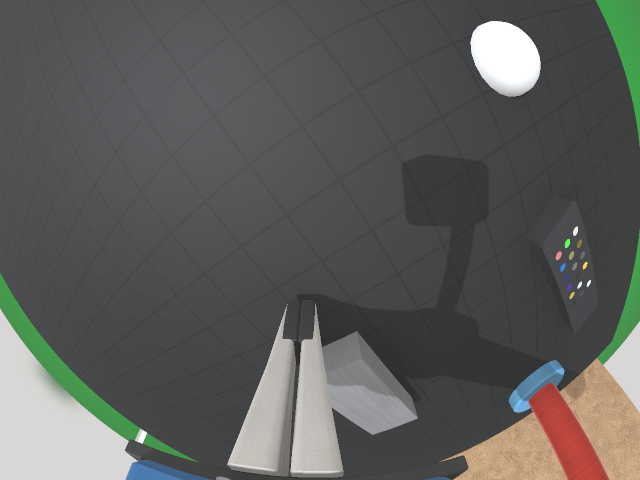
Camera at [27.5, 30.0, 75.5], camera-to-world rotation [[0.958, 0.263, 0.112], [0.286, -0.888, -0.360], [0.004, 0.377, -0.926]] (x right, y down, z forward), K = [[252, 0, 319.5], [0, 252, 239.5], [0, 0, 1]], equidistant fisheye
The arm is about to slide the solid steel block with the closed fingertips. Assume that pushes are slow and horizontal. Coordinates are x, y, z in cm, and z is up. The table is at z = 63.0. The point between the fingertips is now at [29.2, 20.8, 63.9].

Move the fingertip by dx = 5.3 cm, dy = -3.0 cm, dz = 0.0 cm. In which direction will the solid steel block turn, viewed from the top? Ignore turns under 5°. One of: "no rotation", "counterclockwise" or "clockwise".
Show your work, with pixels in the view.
The push goes from [302, 312] to [365, 359].
In the view, it goes mostly right.
The center of mass is at [366, 393].
The push's line passes above the center of mass.
Pushing right, above the center of mass, turns it clockwise.
Answer: clockwise

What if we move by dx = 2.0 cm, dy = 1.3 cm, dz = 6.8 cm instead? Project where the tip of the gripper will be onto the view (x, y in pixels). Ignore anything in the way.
[355, 408]

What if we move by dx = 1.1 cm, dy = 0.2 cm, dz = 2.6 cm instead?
[321, 346]

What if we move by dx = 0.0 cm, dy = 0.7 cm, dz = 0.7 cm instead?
[304, 311]
